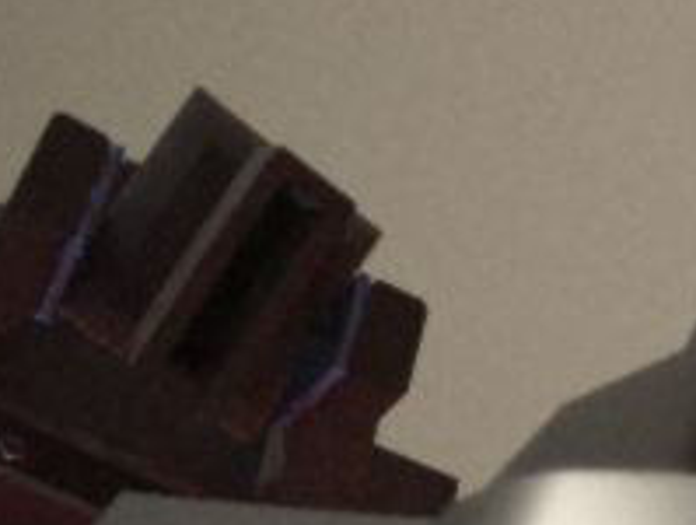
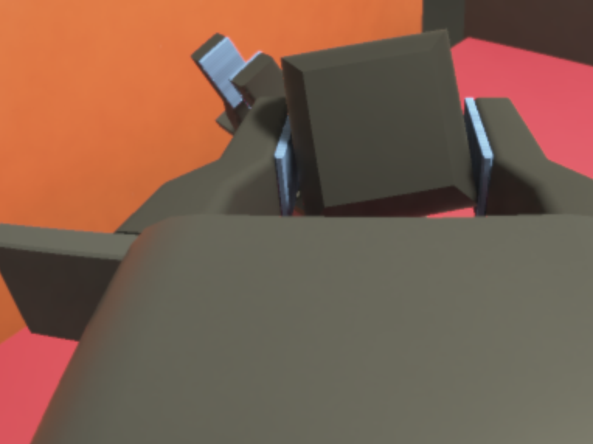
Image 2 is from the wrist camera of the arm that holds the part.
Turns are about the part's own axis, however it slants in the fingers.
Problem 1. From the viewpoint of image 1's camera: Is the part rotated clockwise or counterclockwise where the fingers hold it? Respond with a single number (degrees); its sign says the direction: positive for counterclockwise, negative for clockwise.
-10
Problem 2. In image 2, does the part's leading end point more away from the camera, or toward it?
Away
